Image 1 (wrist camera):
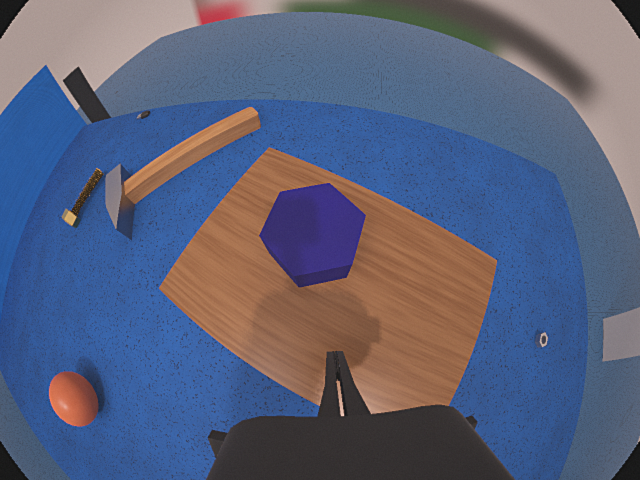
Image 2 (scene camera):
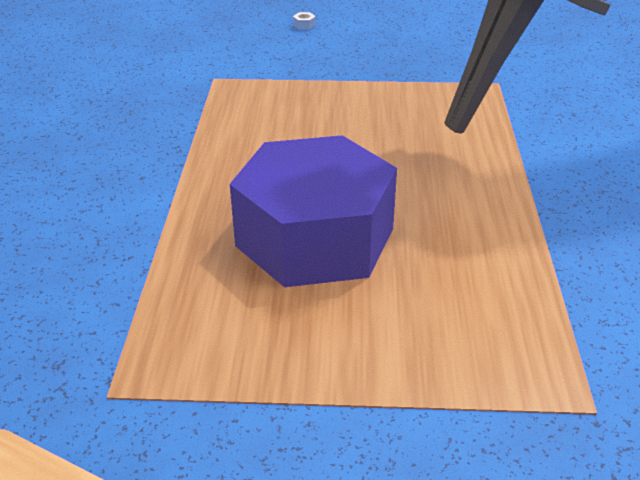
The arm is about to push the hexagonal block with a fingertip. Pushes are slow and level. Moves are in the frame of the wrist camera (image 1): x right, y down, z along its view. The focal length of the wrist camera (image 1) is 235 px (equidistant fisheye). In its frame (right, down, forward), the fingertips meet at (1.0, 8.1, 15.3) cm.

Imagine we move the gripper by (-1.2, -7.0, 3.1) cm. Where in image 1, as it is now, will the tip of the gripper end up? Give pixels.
(317, 254)

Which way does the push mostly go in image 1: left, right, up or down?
up

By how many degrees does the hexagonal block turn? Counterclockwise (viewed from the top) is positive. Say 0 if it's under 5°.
0

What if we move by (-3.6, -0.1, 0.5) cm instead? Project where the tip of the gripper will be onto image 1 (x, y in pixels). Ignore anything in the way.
(284, 349)

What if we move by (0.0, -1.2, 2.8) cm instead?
(332, 325)
